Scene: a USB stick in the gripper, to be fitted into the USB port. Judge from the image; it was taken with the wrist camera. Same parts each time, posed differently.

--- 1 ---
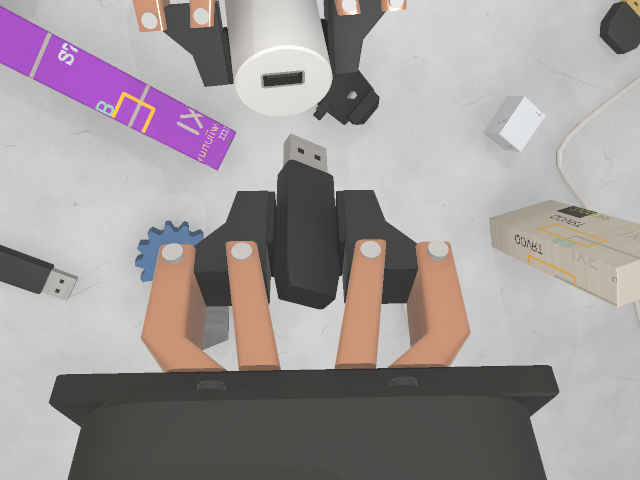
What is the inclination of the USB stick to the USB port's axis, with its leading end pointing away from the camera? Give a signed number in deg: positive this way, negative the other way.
13
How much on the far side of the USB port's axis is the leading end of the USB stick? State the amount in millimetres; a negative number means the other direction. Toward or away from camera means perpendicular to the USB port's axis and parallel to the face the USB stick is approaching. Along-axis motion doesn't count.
0
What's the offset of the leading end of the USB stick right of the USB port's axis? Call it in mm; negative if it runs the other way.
3
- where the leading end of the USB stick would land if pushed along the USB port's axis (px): (293, 76)
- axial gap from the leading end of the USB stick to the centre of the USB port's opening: 26 mm

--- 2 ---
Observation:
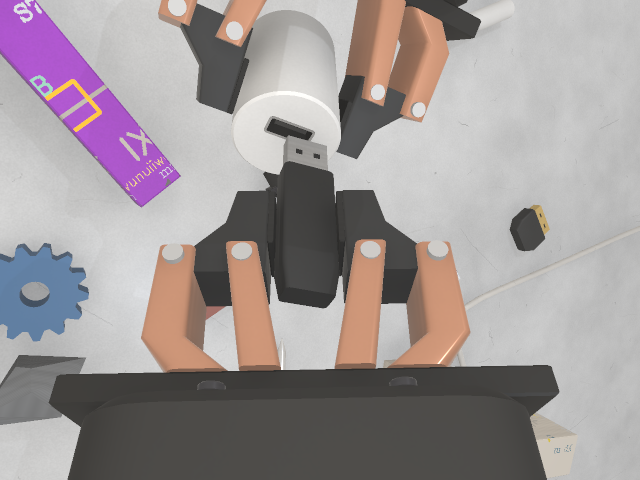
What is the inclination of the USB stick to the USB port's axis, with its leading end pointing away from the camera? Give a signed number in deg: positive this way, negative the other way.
0
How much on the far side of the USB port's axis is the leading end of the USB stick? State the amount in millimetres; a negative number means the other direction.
5
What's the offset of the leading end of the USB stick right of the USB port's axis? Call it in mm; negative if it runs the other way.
4
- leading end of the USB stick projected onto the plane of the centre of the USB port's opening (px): (305, 145)
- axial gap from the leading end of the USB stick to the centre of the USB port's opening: 0 mm

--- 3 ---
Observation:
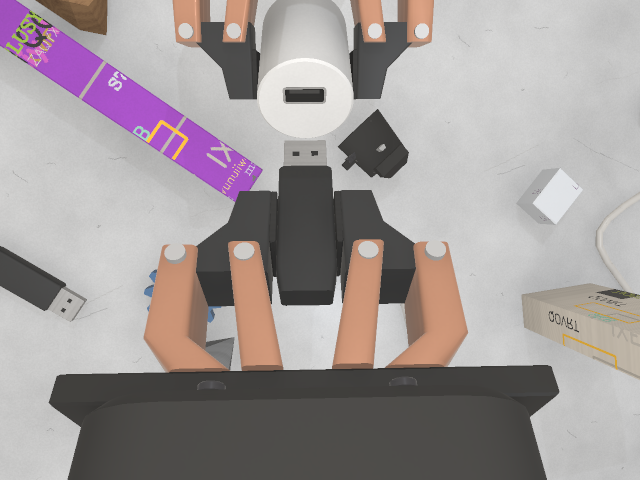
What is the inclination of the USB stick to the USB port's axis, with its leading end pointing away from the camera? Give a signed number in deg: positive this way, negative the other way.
0
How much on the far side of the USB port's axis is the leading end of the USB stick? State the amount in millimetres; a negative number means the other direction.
0
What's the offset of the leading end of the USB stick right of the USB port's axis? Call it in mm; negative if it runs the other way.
0
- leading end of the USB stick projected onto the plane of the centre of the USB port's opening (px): (304, 95)
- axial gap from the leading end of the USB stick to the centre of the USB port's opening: 23 mm

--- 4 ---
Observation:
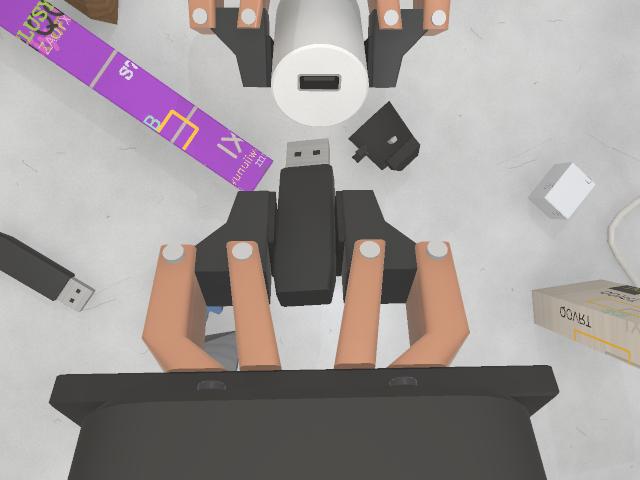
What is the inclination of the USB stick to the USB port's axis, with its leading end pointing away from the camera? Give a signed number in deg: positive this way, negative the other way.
0
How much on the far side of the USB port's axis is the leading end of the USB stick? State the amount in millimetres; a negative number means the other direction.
3
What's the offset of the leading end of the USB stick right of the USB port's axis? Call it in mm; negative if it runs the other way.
-3
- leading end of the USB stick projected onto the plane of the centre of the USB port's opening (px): (308, 91)
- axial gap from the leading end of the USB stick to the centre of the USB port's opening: 25 mm

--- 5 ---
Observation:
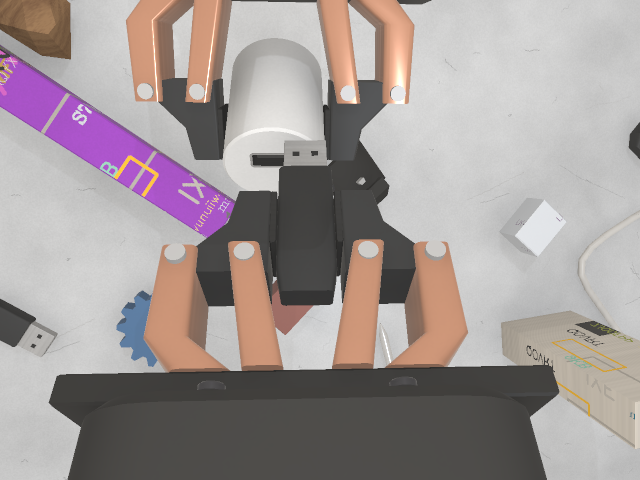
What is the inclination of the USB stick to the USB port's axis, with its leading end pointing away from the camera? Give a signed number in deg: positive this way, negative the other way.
4
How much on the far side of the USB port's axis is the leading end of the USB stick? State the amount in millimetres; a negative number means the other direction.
-7
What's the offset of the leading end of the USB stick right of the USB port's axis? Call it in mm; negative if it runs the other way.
9
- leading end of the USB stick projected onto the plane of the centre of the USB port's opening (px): (305, 144)
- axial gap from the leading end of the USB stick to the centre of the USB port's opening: 0 mm

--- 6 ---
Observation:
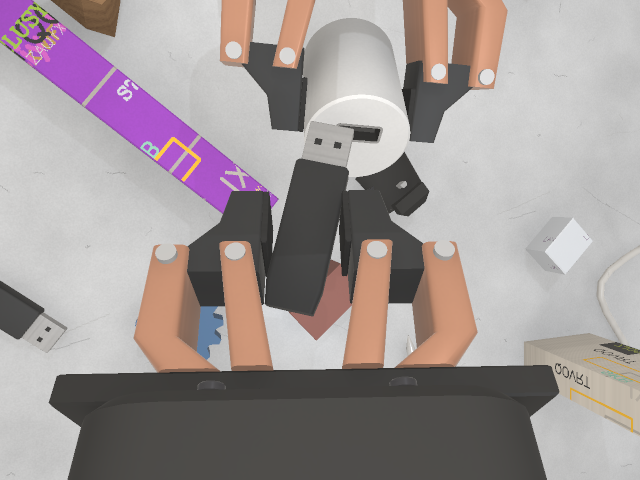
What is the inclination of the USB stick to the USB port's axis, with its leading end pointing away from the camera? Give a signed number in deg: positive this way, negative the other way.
-22
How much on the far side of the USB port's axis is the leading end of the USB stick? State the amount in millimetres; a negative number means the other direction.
-8
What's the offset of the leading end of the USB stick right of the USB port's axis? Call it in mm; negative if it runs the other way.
-7
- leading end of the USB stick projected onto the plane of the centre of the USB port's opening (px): (331, 115)
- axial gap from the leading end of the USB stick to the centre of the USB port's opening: 6 mm

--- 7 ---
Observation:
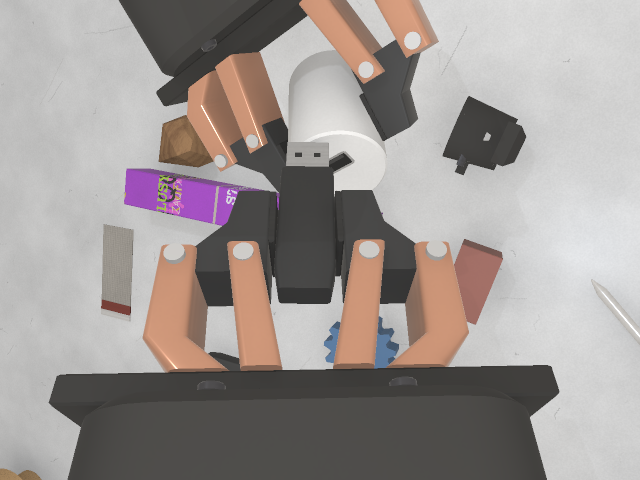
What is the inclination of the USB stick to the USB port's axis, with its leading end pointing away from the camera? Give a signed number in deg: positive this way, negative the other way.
2
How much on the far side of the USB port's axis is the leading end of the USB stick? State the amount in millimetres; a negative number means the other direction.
-10
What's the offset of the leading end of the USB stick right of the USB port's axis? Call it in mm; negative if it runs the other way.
-7
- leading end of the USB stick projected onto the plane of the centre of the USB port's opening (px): (308, 143)
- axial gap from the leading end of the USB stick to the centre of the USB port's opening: 2 mm

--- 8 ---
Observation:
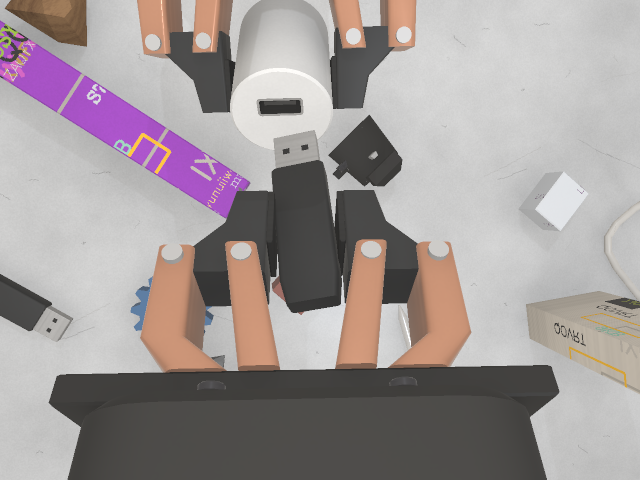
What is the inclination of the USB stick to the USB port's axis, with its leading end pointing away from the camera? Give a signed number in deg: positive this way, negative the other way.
-7
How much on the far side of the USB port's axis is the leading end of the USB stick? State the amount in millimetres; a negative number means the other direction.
0
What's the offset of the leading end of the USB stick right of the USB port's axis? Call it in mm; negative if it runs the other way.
5
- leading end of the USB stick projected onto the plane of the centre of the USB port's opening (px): (295, 108)
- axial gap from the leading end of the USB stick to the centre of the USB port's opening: 14 mm
